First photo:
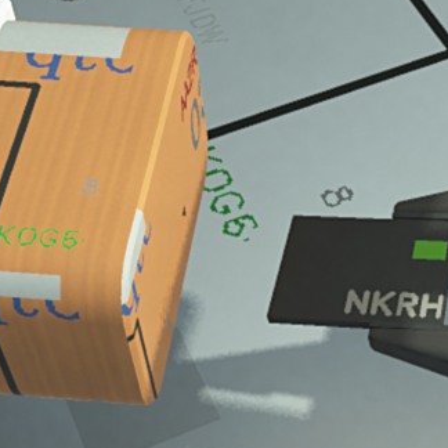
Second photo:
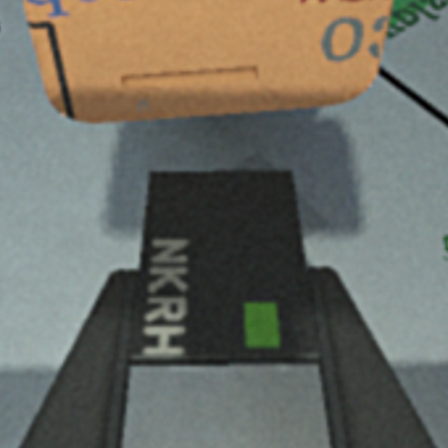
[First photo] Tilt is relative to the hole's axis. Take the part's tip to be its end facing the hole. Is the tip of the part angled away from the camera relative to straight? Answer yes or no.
yes
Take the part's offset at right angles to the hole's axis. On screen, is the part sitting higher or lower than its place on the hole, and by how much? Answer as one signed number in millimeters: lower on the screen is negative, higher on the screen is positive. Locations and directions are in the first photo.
+1 mm
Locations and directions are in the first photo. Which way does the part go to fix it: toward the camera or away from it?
Toward the camera, 6 mm.
